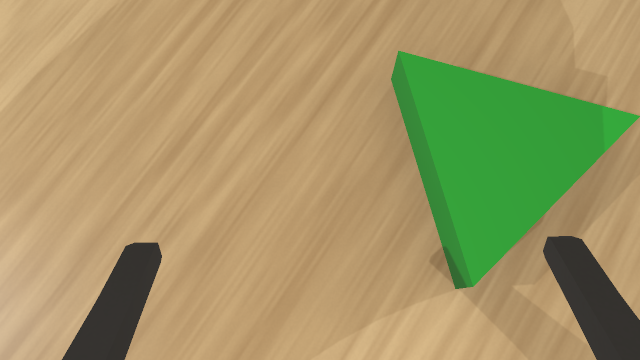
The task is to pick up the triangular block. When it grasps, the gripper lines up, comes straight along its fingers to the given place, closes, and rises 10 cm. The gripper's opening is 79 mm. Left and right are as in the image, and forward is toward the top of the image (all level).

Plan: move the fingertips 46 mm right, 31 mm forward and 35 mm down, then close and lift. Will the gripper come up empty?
Yes

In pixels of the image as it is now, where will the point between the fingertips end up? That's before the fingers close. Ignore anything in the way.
[501, 153]

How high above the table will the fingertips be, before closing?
28 mm
